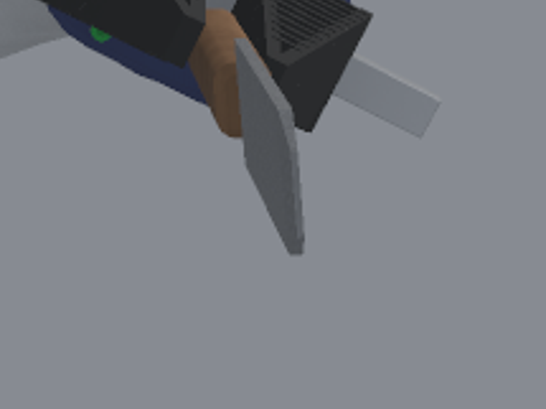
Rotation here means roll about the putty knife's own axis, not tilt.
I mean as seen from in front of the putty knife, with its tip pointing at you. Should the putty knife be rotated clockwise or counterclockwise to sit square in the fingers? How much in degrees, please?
32° clockwise
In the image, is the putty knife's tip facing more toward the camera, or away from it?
Toward
